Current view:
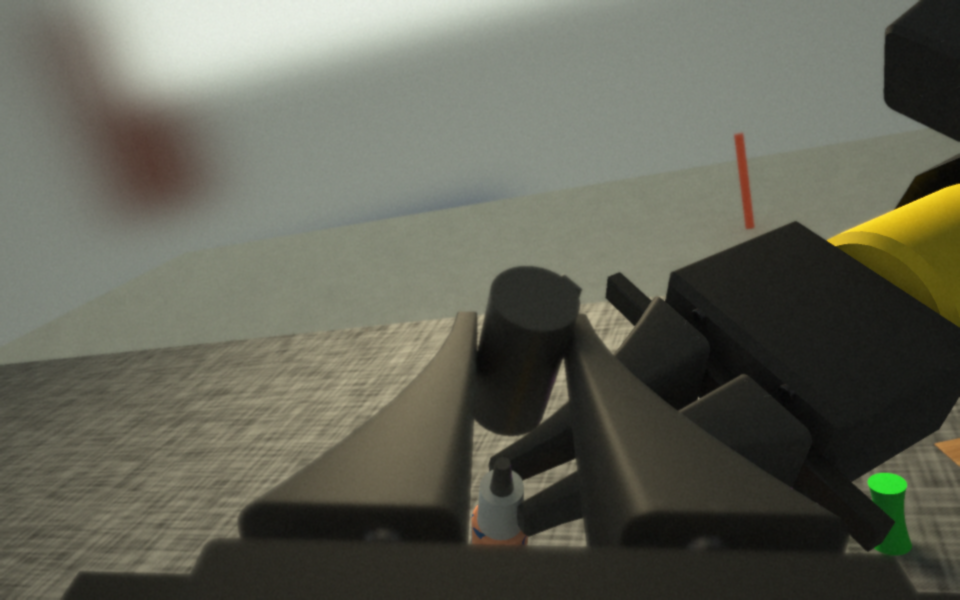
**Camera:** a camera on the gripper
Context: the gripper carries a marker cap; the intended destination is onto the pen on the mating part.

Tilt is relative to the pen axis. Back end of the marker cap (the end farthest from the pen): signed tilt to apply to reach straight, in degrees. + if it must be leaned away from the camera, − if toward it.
4°
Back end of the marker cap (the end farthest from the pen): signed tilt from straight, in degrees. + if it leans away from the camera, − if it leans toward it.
-4°
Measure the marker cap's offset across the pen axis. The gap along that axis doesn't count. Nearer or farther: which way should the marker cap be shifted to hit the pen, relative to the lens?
Farther
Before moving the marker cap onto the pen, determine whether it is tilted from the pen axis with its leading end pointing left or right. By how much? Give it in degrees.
Left, 8°
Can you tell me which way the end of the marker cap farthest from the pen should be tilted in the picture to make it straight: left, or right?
Left
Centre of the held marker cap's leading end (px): [505, 404]
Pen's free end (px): [502, 463]
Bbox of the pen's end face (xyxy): [495, 457, 510, 469]
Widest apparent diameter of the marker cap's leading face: 78 px
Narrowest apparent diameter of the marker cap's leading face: 62 px
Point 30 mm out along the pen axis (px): [506, 377]
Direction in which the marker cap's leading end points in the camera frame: [-0.14, 0.70, 0.70]
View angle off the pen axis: 37°
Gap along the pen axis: 23.7 mm
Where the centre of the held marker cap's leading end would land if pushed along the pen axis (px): [503, 470]
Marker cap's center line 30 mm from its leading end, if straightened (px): [510, 299]
